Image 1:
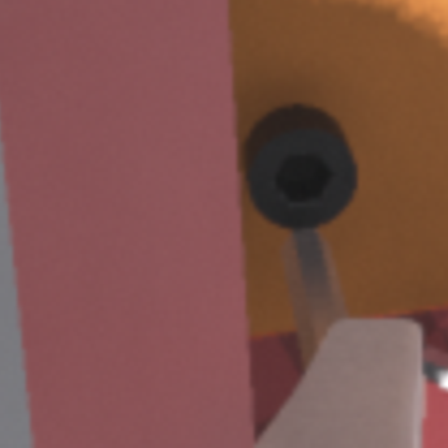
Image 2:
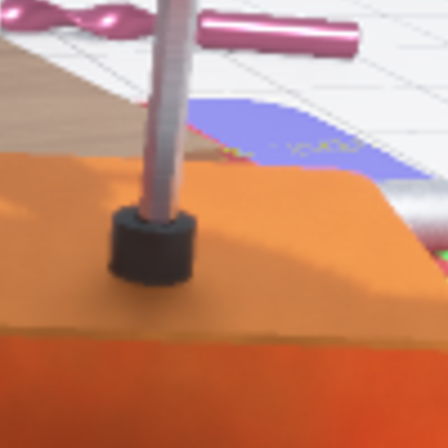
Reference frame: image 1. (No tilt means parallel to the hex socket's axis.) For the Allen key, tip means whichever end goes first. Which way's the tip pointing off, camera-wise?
Toward the camera.
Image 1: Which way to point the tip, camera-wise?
Away from the camera.
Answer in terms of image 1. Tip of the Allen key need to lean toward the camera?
No
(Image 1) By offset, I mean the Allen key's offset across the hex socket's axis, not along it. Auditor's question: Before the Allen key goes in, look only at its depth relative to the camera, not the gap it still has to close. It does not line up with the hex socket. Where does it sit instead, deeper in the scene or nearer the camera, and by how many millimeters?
Deeper in the scene, 4 mm
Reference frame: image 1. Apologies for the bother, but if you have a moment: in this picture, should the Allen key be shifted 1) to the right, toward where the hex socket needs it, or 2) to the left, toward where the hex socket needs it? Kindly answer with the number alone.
1
